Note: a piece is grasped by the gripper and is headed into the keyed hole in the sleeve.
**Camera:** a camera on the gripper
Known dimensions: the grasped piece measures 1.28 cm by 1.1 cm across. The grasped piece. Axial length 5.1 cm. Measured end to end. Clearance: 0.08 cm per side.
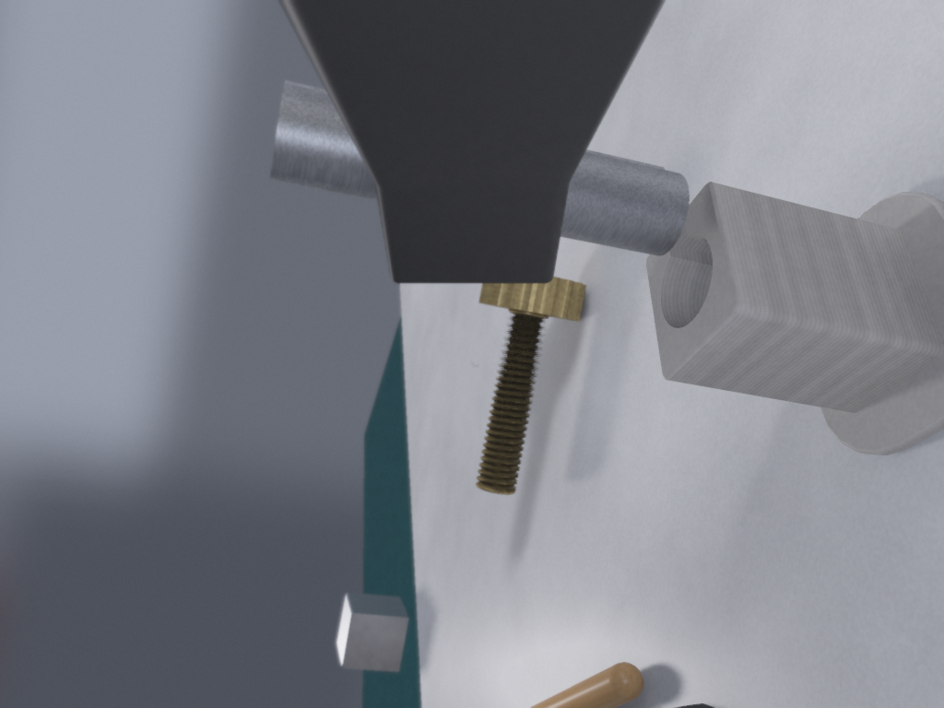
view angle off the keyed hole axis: 61°

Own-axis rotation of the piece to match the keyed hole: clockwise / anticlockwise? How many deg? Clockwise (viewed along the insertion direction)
0°
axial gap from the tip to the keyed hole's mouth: 3.9 mm
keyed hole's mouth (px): [685, 281]
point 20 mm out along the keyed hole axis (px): [545, 251]
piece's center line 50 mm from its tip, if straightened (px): [283, 123]
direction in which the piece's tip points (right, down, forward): [0.95, 0.14, 0.26]
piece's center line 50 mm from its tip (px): [281, 132]
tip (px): [666, 214]
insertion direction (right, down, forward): [0.95, 0.17, 0.26]
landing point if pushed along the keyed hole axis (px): [692, 220]

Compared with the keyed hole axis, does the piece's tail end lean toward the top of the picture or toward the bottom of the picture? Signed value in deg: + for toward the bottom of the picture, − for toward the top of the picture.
1

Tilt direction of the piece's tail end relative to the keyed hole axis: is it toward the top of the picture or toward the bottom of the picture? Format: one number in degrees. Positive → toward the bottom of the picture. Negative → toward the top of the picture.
1

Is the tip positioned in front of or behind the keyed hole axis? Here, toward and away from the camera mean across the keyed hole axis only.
behind

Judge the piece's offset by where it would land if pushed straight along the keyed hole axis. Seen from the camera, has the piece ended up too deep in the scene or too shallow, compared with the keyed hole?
Too deep
